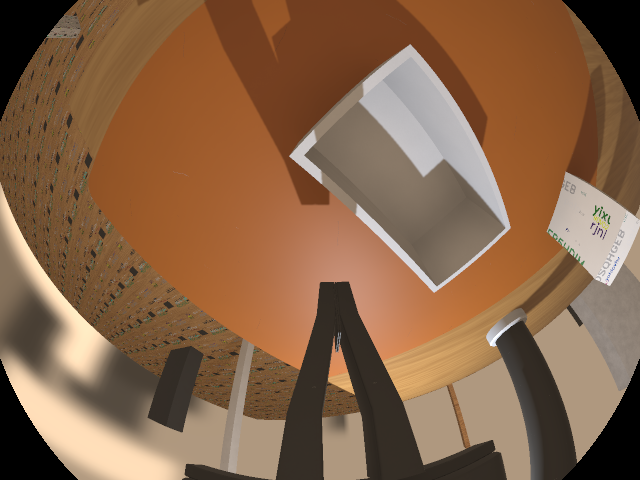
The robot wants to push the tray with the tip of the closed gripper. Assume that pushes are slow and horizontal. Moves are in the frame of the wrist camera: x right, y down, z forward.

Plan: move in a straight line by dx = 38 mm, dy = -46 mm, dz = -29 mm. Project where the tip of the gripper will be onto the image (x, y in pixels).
(415, 213)

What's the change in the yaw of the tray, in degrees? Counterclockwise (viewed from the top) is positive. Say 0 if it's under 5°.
0
